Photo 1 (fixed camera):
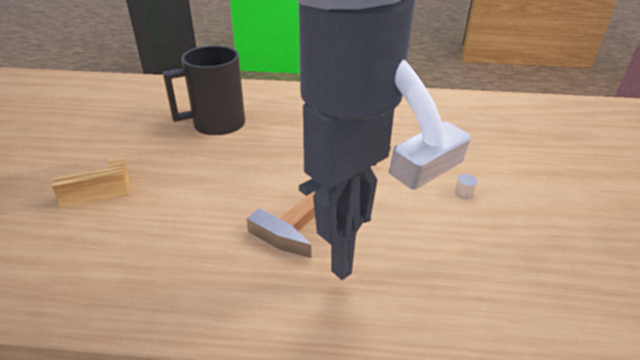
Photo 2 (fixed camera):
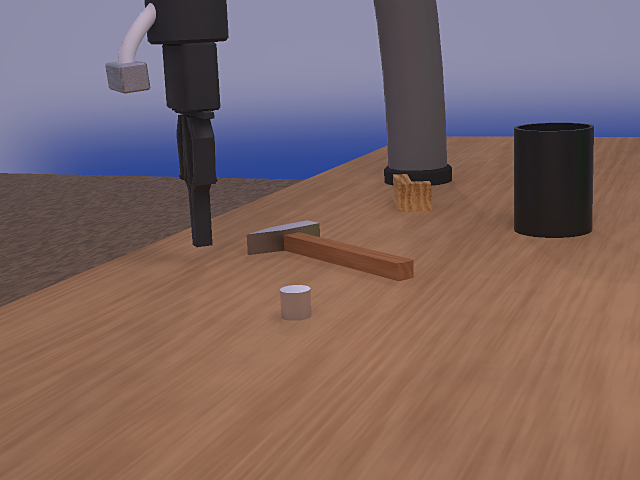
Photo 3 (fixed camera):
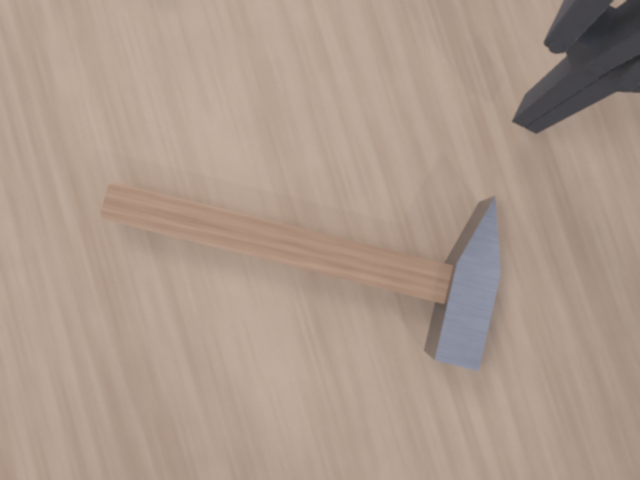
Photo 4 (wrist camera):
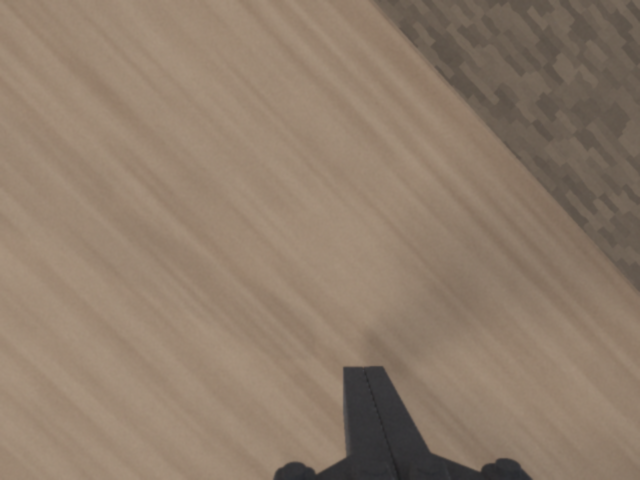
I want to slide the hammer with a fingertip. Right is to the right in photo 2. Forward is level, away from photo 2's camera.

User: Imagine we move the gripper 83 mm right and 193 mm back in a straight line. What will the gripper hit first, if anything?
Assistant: The steel cylinder
